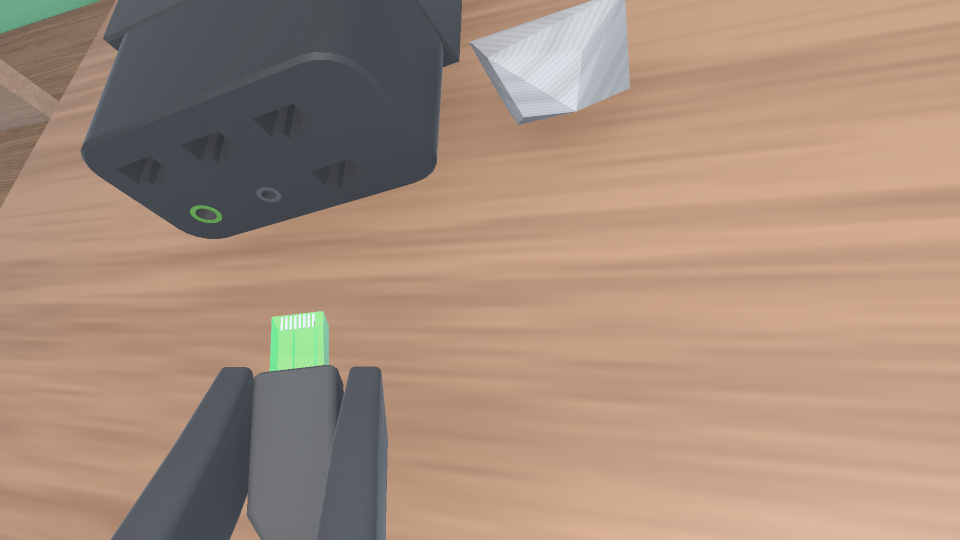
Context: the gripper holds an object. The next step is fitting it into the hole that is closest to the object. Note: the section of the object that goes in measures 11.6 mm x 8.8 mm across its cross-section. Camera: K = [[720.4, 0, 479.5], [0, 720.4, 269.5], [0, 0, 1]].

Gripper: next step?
Swing the object's back end 7 degrees to the left and 6 degrees further from the camera, pivoting on its tip. Turn it 26 degrees anticlockwise, as seen from its back end. Move the object 0.0033 m to the right and 0.0015 m nearer to the camera. Then guide it straight in.

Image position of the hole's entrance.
[337, 173]

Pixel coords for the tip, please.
[300, 320]

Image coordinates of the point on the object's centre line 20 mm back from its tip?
[299, 400]

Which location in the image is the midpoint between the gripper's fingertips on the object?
[306, 406]

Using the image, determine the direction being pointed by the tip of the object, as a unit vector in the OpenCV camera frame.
[-0.13, -0.82, 0.56]

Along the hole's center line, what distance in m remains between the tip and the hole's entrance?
0.0422 m

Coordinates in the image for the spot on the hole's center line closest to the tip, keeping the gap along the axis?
[315, 319]

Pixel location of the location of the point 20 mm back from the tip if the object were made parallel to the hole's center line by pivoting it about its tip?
[287, 404]

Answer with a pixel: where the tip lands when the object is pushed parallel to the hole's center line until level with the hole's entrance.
[324, 174]
